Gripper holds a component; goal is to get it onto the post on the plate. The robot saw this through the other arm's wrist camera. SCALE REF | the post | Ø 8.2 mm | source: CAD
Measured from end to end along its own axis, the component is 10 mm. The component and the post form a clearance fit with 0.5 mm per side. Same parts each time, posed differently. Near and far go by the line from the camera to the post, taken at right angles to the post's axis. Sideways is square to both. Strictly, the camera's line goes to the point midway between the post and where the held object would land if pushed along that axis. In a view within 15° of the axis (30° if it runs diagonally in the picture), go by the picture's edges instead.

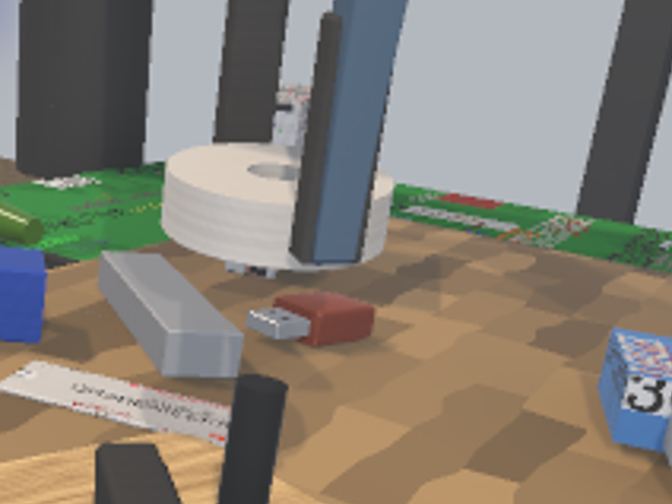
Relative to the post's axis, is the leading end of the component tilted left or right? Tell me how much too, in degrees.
Right, 1.4 degrees
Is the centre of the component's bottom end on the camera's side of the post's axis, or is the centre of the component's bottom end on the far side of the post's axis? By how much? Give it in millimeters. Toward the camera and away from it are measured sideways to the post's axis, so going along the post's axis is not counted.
Far side, 3.2 mm
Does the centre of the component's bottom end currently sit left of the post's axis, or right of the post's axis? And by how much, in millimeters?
Left, 2.5 mm
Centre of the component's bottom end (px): (269, 231)
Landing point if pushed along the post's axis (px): (247, 374)

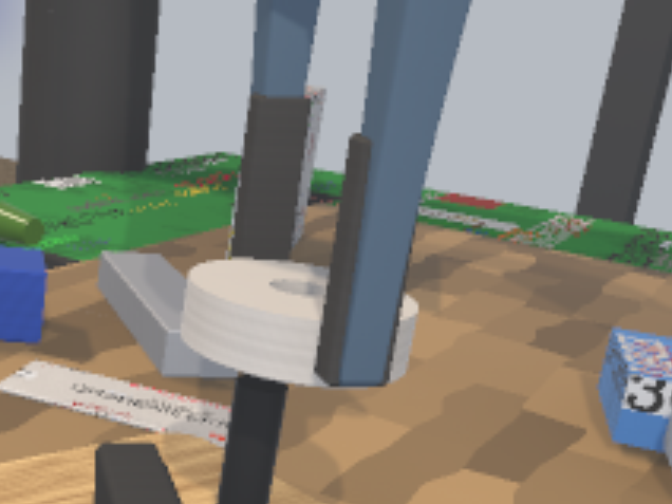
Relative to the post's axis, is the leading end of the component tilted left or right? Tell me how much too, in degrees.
0.0 degrees
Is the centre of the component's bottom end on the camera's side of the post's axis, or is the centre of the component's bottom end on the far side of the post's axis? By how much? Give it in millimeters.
Camera's side, 2.6 mm
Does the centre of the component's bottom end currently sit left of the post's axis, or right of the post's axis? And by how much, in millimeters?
Right, 3.4 mm
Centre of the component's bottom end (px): (290, 348)
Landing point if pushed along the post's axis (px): (282, 392)

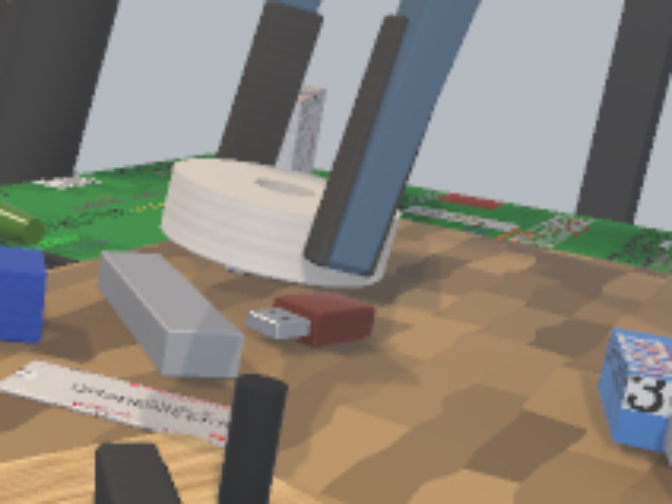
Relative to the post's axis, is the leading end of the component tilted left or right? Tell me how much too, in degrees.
Left, 5.2 degrees
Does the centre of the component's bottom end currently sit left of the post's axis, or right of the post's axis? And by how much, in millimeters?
Left, 2.1 mm
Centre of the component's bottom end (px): (269, 248)
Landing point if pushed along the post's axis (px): (247, 381)

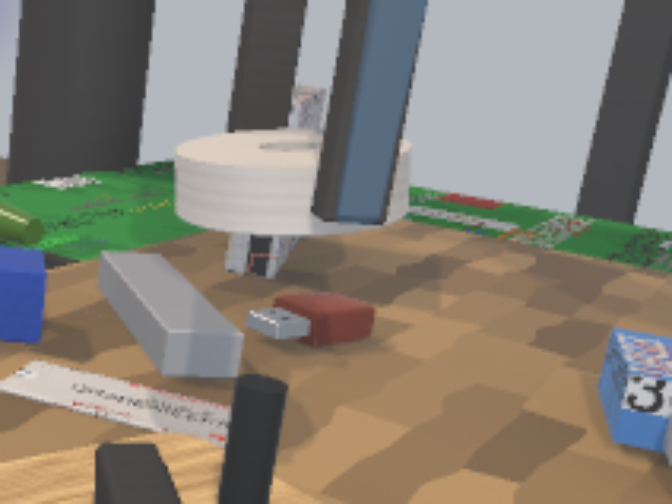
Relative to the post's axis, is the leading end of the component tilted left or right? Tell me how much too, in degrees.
Right, 7.9 degrees
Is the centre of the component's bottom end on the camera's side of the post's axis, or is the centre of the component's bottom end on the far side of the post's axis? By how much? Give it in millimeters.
Camera's side, 0.1 mm
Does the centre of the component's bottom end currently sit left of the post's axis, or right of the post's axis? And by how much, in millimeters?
Left, 0.2 mm
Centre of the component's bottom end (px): (288, 209)
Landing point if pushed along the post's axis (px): (260, 383)

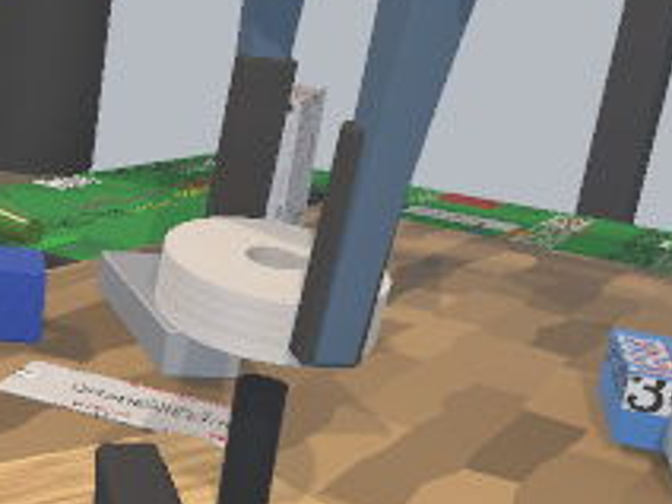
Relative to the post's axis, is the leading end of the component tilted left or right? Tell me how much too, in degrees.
Left, 3.1 degrees
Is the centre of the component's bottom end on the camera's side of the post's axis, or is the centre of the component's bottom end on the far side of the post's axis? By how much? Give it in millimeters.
Camera's side, 0.9 mm
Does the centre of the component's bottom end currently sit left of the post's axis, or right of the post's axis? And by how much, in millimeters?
Left, 1.5 mm
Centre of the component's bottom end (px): (262, 315)
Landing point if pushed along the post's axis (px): (251, 383)

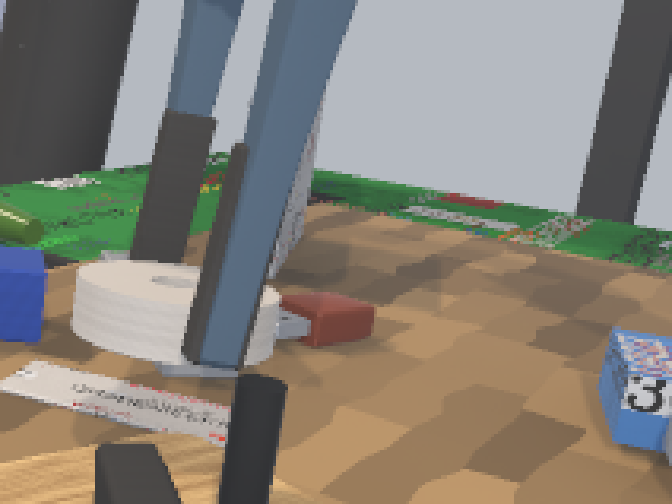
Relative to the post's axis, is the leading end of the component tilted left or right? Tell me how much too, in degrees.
0.0 degrees
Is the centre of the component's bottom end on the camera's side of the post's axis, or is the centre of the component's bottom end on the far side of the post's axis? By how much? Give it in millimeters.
Far side, 10.4 mm
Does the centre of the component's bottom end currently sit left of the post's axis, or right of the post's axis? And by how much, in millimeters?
Left, 15.6 mm
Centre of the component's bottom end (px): (169, 338)
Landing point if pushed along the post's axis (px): (168, 348)

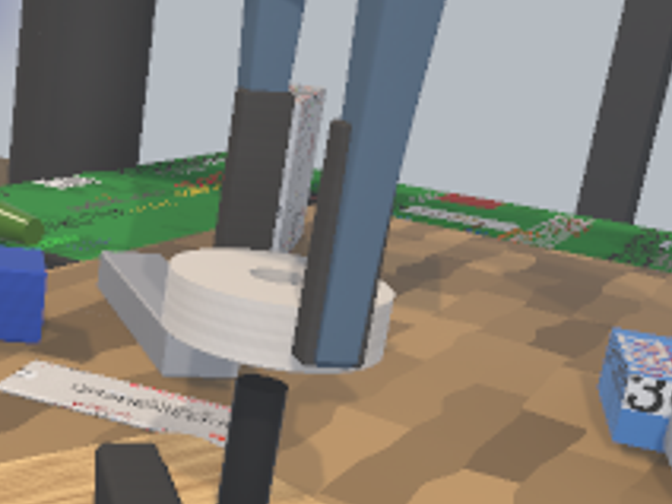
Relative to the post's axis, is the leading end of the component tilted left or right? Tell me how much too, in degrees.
0.0 degrees
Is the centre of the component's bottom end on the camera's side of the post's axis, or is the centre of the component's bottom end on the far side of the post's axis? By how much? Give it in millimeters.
0.0 mm
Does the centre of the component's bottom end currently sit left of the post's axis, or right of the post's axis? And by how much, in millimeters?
0.0 mm
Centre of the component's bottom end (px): (269, 335)
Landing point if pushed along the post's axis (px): (261, 383)

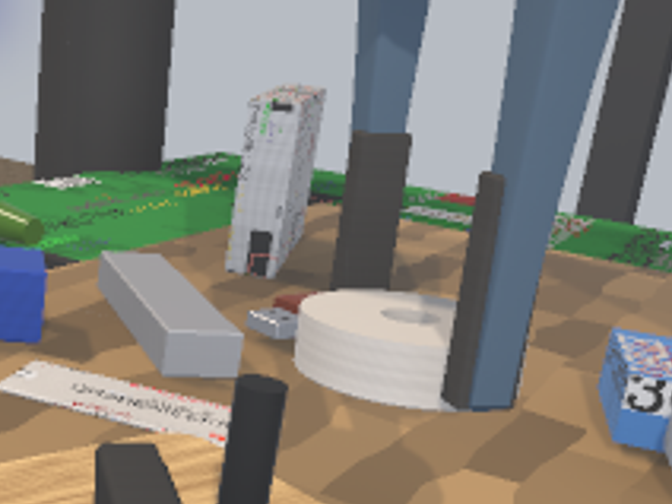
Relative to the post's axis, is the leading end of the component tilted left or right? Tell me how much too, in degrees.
Right, 3.1 degrees
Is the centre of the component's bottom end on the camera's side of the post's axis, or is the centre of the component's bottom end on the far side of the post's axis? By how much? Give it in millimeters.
Far side, 9.8 mm
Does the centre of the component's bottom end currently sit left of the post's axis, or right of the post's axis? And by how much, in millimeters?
Right, 20.7 mm
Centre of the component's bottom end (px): (402, 374)
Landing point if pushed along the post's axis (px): (399, 389)
